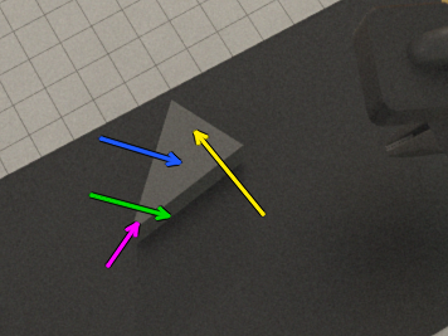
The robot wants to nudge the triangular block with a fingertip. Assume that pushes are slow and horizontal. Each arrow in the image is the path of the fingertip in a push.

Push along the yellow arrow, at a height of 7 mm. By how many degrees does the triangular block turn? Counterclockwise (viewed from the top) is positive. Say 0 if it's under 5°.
48
